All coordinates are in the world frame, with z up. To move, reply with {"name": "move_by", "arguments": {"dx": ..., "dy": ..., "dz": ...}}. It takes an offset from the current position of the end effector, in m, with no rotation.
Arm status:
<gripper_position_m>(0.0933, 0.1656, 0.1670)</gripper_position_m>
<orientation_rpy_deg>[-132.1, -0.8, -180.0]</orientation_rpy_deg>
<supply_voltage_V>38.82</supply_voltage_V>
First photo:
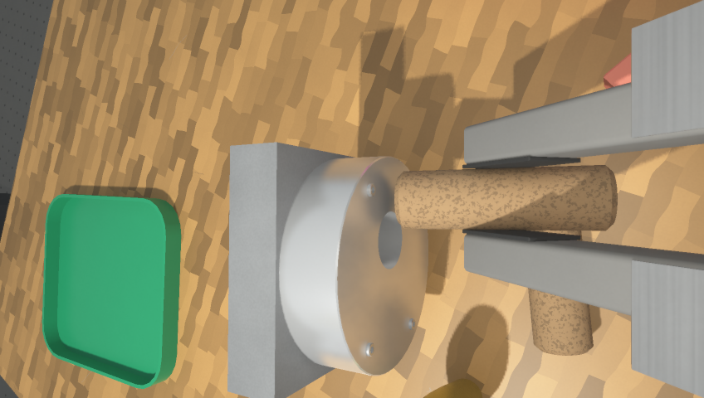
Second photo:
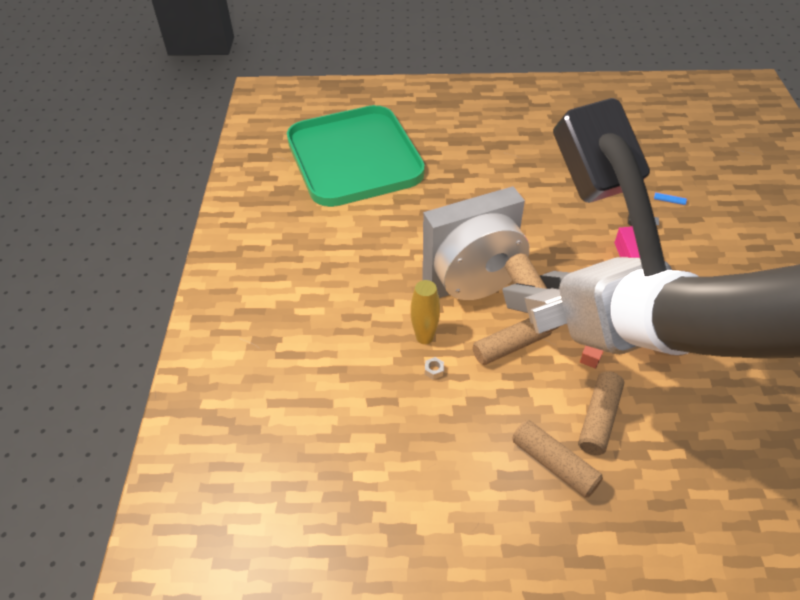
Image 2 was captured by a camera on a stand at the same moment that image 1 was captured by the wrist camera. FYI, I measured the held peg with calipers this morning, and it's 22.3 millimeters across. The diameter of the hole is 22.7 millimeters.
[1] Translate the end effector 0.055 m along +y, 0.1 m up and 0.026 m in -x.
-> {"name": "move_by", "arguments": {"dx": -0.0260, "dy": 0.0550, "dz": 0.1000}}
